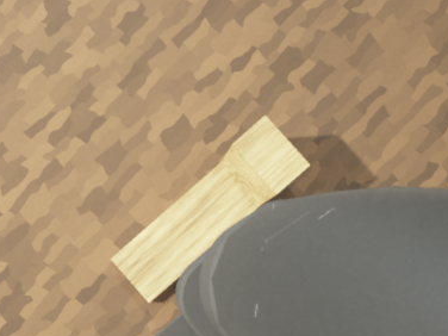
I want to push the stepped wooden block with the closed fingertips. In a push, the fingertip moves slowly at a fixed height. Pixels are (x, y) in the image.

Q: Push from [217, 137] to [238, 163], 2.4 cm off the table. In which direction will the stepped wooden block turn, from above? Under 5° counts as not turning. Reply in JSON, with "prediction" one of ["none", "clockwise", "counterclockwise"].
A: {"prediction": "clockwise"}
